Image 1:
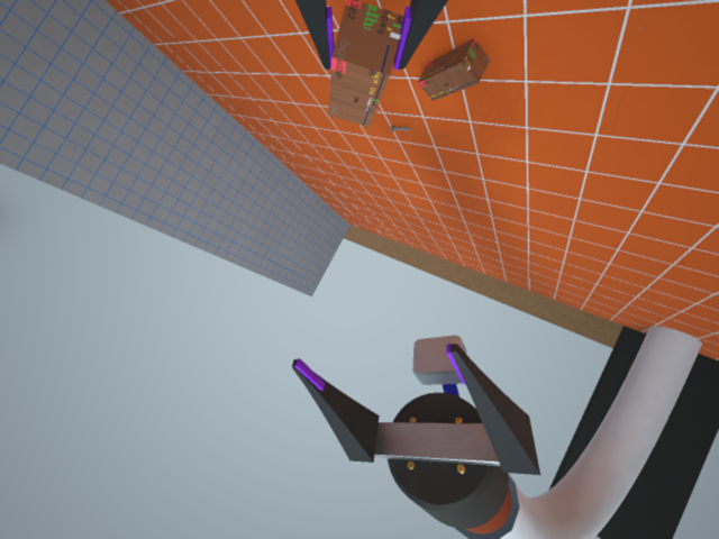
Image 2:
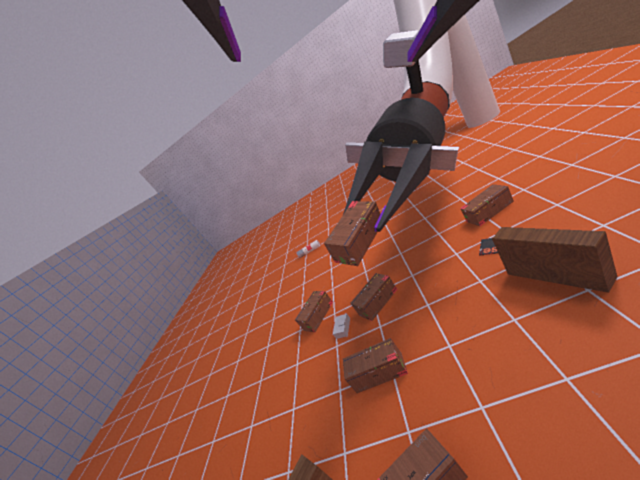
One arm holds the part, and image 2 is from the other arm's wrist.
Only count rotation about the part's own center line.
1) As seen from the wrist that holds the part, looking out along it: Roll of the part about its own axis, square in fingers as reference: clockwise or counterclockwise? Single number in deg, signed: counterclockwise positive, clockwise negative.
-15

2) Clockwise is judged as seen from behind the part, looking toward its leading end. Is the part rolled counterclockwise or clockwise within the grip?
Clockwise

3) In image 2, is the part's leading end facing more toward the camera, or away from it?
Toward

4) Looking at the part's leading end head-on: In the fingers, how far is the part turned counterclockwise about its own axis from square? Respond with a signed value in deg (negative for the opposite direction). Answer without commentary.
15

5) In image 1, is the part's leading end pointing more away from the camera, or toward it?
Away
